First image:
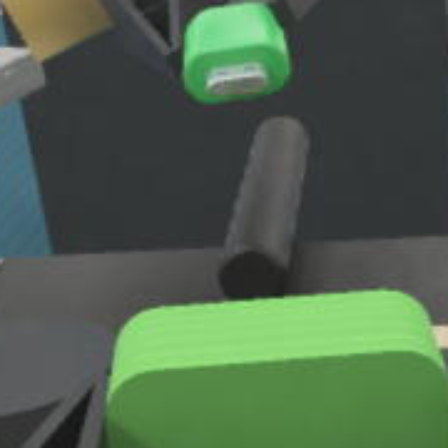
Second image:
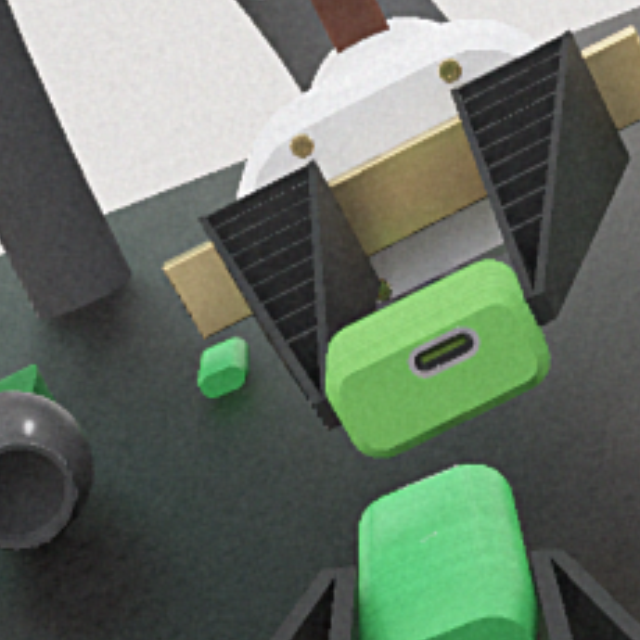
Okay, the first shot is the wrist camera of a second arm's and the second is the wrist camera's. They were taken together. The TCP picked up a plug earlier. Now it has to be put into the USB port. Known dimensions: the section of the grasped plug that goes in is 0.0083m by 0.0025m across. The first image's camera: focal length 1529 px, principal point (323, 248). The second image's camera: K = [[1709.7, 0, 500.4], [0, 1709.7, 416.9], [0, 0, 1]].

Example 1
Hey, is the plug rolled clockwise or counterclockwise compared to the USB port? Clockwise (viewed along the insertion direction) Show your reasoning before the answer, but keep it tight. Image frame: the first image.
Across its leading end, its midline runs from (208, 89) to (266, 81)
Matched to the USB port, that would run from (207, 87) to (267, 83)
So it's rolled about 4° clockwise
Final answer: clockwise

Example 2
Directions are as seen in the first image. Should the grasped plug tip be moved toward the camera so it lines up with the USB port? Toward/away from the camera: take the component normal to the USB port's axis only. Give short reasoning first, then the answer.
The first image: leading end at (237, 85), USB port at (250, 341)
The second image: leading end at (432, 487), USB port at (443, 352)
Let g be the gap along the axis, d the offset away from the first image's camera, and s the offset to the right in the first image
s ≈ -0.3 mm
In the first image it looks 35.3 mm out along the axis: 0.4 g - 0.91 d = 35.3
In the second image it looks 13.1 mm out along the axis: 0.31 g + 0.88 d + 0.36 s = 13.1
Solving: g = 67.9 mm, d = -8.9 mm
Final answer: no

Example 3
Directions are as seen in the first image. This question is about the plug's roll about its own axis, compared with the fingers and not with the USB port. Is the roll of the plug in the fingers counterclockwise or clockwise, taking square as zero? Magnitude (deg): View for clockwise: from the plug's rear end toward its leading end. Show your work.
Across its leading end, its midline runs from (208, 89) to (266, 81)
Square in the fingers, that would run from (211, 98) to (264, 72)
So it's rolled about 18° counterclockwise
Final answer: counterclockwise, 18°
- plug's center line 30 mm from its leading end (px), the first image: (234, 38)
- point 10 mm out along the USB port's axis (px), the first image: (248, 302)
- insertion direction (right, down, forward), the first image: [0.06, 0.35, -0.94]
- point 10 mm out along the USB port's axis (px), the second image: (447, 375)
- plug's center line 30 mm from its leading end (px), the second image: (447, 623)
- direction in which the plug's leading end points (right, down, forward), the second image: [-0.08, -0.34, 0.94]
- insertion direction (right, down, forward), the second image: [-0.07, -0.34, 0.94]
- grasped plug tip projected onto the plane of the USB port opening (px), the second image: (415, 299)
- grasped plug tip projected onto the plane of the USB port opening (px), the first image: (243, 261)
